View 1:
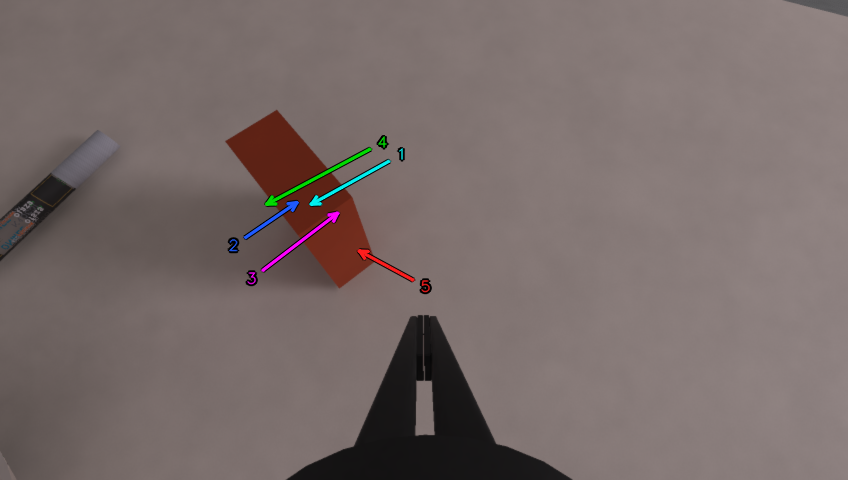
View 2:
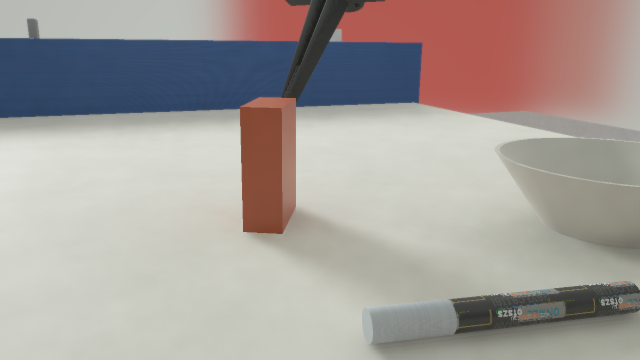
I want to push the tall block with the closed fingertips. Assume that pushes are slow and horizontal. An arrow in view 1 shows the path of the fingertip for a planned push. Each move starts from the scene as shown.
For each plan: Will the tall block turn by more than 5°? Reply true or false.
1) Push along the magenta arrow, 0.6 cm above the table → true
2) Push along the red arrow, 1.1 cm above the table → false
